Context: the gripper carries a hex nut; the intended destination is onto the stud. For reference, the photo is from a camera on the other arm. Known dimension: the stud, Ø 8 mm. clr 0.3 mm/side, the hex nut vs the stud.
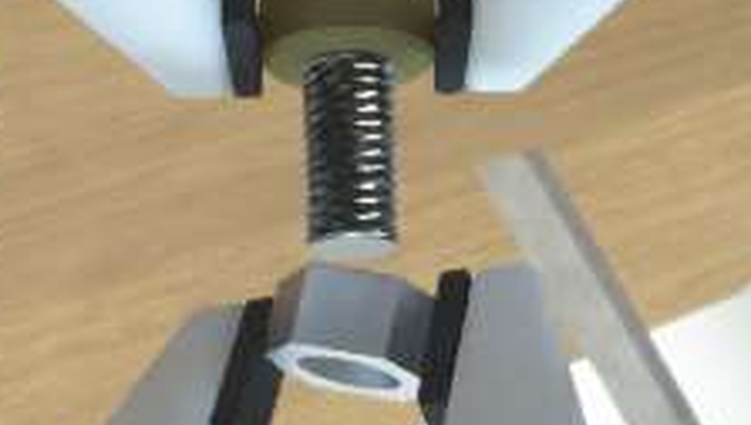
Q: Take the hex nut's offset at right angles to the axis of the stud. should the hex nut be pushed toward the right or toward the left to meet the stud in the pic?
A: toward the left
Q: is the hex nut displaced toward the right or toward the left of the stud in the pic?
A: toward the right
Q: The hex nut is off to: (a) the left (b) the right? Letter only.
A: b
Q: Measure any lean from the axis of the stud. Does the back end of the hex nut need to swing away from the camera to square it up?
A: Yes
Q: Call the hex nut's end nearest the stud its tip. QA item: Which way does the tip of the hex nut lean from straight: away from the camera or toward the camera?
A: The tip leans 3° away from the camera.
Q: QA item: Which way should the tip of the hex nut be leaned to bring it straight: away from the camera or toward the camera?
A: The tip should be leaned 3° toward the camera.
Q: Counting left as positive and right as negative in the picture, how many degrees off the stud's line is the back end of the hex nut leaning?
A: 14°
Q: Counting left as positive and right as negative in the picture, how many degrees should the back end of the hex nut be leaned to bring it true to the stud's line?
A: -14°
